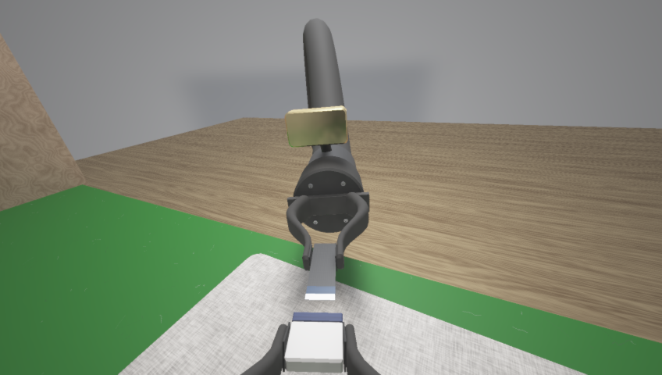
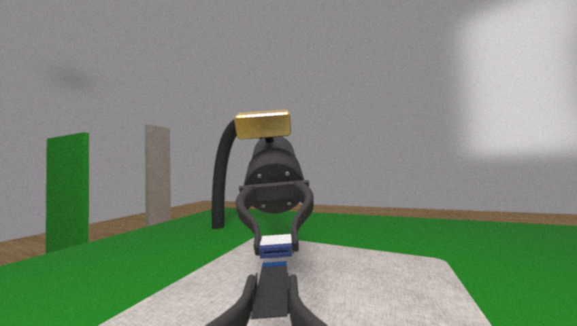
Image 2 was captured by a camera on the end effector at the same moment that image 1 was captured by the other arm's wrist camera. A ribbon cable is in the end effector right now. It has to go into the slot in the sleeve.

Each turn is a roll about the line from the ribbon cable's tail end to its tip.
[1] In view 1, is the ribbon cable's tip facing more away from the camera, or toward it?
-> toward
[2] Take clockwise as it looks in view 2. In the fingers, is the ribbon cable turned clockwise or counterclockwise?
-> counterclockwise
